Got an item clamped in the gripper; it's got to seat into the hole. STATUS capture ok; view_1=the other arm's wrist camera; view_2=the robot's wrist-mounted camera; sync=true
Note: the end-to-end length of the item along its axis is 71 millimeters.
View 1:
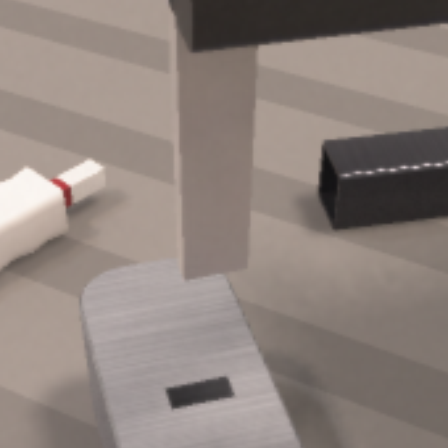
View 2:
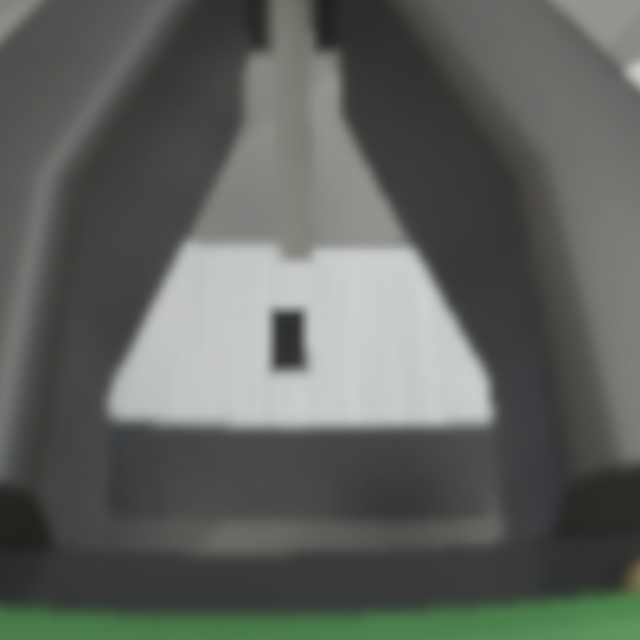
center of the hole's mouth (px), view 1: (199,392)
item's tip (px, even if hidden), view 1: (212,269)
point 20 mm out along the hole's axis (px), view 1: (198,294)
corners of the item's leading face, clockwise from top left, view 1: (183,269), (237,259), (241,269), (187,280)
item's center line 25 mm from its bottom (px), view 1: (213,110)
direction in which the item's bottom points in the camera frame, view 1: [0.01, 0.59, 0.81]
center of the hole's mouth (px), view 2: (288,340)
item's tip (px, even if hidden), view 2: (296,232)
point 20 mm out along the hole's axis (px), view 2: (300,244)
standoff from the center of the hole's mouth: 25 mm
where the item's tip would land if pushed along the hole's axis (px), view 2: (281,352)
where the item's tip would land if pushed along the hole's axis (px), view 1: (212,393)

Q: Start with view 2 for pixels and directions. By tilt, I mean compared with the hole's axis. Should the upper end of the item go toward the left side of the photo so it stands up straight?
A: No

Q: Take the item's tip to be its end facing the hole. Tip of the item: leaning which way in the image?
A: Right

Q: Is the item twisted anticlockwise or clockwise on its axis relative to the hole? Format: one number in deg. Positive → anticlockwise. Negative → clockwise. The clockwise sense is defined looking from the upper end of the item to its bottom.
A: 0

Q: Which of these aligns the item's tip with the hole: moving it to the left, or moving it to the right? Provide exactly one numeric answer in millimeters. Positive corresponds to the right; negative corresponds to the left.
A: 1

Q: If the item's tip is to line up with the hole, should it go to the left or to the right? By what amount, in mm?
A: right, 1 mm

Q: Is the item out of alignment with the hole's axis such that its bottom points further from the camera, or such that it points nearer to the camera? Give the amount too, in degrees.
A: nearer, 1°

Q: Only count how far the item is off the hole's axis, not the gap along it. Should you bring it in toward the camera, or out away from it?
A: Out away from it

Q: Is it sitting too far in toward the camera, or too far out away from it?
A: Too far in toward the camera
